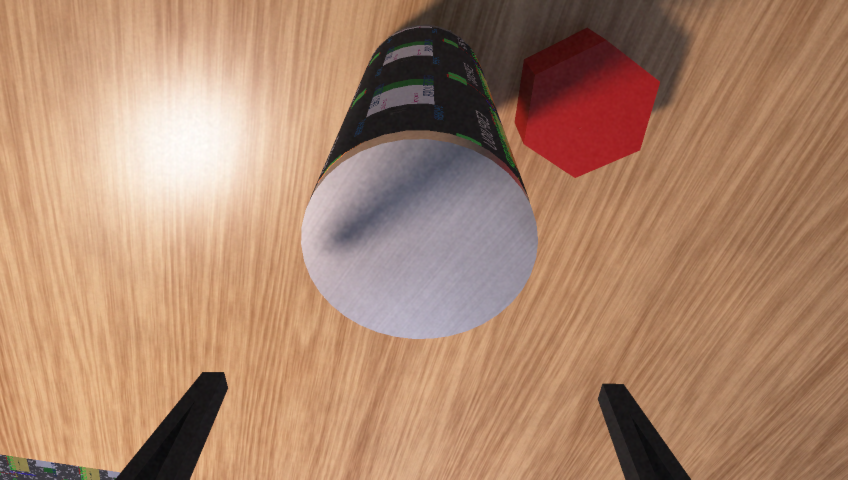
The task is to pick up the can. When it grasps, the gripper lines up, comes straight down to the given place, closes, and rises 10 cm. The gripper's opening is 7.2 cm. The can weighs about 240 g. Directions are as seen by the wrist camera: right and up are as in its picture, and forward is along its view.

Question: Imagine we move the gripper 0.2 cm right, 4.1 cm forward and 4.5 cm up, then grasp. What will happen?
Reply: It's held firmly, and lifts cleanly.

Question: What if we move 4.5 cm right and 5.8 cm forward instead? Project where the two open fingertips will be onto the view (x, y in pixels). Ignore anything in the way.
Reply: (447, 327) and (681, 335)

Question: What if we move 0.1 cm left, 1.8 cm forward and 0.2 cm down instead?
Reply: (253, 368) and (568, 378)
